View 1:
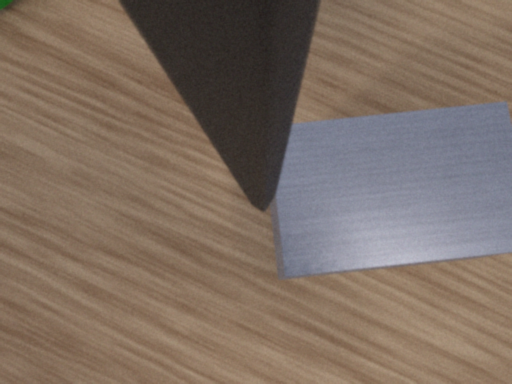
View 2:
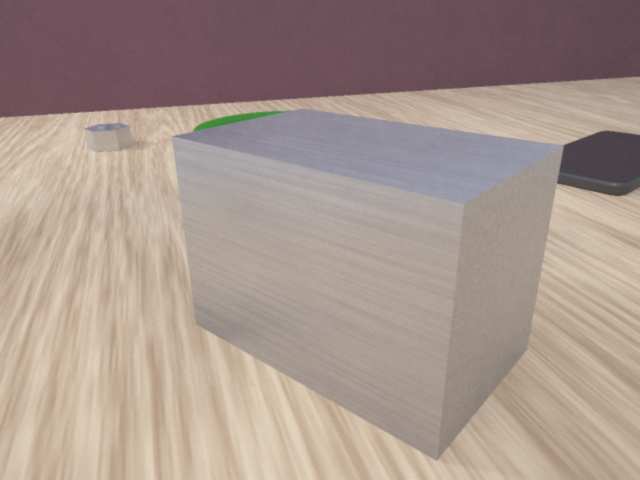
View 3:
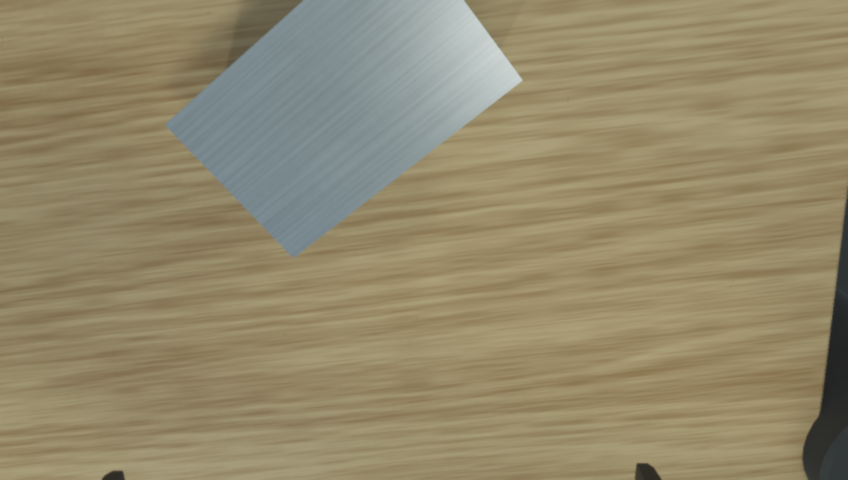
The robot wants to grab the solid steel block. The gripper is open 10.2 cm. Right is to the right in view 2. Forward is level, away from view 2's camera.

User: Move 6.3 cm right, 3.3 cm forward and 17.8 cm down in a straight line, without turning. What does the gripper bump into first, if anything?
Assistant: The solid steel block
